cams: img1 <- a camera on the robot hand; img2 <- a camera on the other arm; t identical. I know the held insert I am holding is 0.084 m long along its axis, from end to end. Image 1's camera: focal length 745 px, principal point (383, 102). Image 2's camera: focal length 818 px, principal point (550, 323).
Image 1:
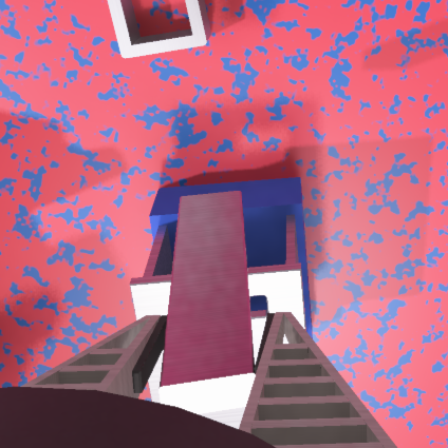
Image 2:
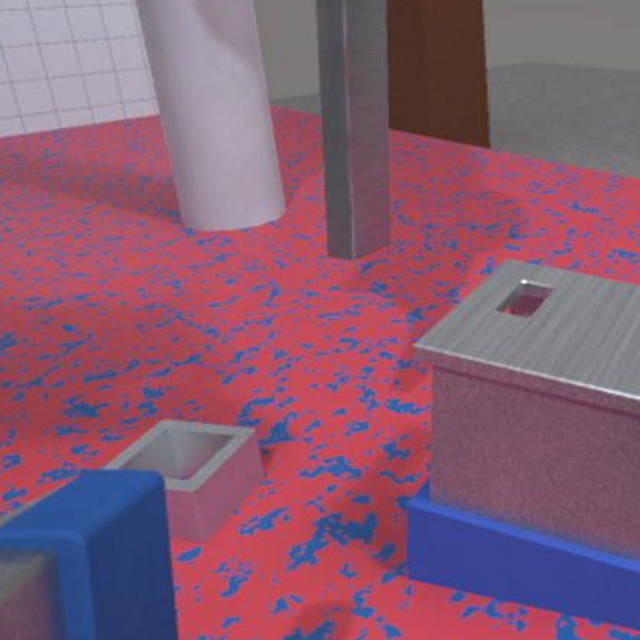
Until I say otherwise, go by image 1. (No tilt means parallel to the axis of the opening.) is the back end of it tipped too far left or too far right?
right

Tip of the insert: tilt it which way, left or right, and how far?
5° to the right

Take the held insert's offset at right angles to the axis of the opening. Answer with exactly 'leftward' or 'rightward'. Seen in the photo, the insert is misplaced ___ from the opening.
leftward

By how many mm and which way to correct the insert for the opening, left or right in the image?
12.1 mm right

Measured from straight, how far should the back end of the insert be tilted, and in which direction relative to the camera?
5°, away from the camera

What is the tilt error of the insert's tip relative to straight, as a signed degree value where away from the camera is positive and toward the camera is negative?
+5°

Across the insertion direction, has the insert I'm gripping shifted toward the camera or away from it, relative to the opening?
It has shifted toward the camera.

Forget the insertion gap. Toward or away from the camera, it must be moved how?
Away from the camera

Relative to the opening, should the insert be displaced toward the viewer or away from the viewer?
Away from the viewer
